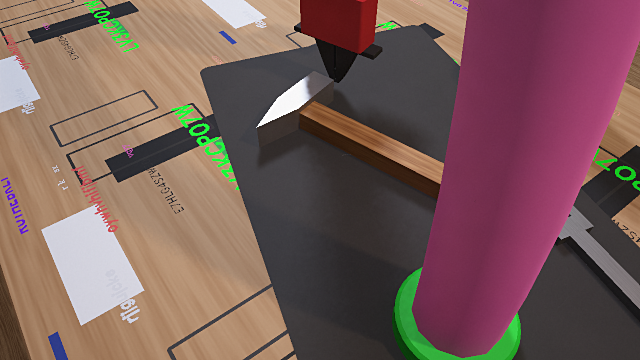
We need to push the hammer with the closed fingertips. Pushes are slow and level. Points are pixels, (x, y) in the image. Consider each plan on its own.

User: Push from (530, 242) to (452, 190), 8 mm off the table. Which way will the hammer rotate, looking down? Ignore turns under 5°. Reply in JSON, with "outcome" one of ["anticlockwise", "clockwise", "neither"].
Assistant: {"outcome": "neither"}

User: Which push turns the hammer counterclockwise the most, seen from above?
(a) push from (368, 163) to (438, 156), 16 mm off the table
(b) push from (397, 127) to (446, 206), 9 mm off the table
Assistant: (a)
